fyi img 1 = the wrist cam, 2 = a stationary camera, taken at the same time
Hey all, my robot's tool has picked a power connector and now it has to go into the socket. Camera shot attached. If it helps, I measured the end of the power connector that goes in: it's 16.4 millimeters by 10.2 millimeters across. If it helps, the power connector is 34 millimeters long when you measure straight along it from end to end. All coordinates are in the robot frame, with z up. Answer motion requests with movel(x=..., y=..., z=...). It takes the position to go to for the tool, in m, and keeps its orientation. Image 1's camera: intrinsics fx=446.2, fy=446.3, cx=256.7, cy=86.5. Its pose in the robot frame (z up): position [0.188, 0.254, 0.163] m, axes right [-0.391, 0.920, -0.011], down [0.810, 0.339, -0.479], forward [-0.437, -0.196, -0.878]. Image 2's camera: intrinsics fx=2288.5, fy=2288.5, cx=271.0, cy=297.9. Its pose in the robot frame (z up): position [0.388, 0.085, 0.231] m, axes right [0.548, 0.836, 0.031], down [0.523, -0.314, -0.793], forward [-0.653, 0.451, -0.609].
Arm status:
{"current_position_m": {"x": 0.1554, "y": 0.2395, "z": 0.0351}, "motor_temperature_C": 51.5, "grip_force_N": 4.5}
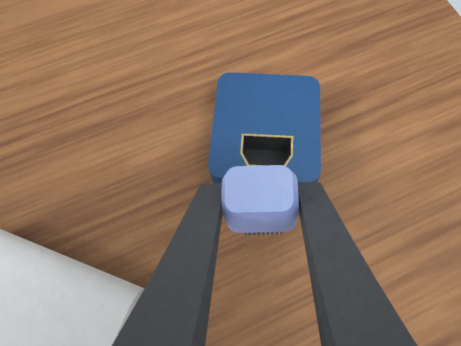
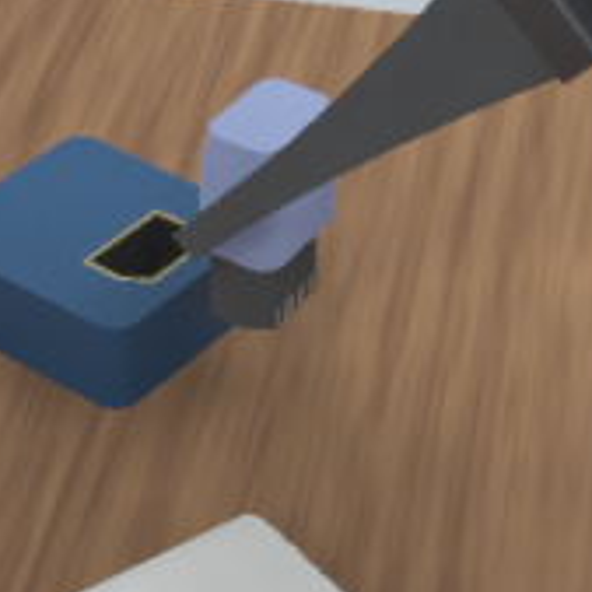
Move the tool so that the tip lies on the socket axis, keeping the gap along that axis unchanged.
movel(x=0.1334, y=0.2316, z=0.0351)
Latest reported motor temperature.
51.5 C
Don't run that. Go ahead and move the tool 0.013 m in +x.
movel(x=0.1684, y=0.2395, z=0.0351)
